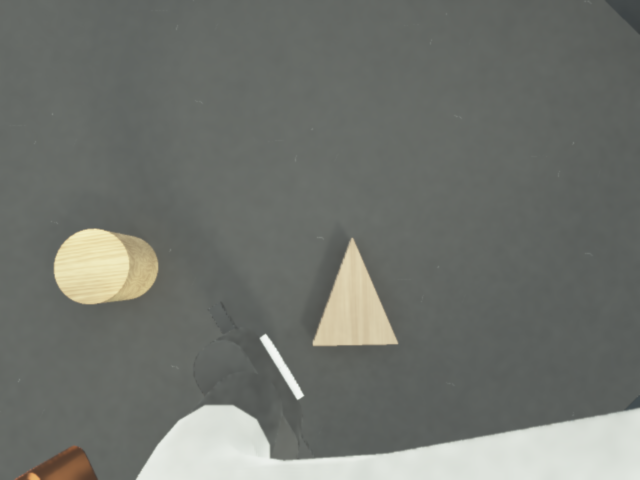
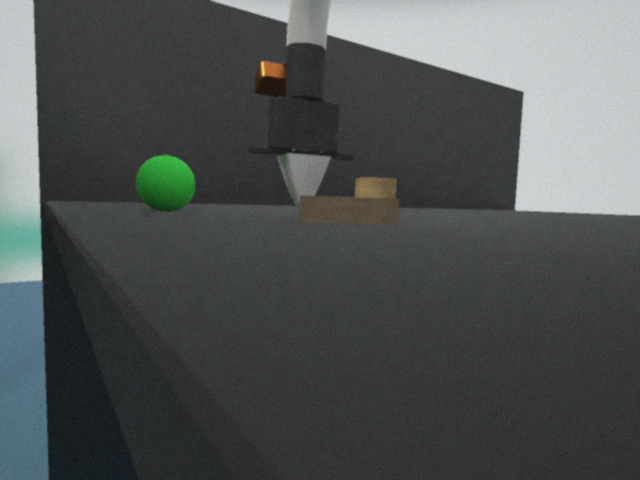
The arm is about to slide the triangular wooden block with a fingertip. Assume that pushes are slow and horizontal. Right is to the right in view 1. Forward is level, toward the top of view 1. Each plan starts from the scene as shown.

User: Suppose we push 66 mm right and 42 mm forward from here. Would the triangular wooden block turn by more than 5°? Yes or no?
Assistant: Yes

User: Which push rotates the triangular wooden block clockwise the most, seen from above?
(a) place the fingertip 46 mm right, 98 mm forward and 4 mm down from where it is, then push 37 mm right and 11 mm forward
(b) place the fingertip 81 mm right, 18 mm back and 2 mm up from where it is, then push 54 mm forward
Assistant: (a)

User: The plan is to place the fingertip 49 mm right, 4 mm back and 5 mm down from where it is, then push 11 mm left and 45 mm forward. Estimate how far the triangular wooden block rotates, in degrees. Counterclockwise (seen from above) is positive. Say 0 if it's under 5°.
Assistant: -44

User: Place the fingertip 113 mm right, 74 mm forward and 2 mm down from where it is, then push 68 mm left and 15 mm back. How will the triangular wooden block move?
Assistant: It slides, and turns counterclockwise by about 45° (seen from above).

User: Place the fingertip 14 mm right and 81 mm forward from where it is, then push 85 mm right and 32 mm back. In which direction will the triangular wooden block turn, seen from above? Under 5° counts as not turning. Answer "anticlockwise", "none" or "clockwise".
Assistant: clockwise

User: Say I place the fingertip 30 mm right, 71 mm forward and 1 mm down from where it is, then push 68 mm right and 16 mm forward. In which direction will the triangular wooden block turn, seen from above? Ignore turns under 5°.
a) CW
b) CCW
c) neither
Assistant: a

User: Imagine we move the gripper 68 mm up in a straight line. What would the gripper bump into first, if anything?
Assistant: Nothing
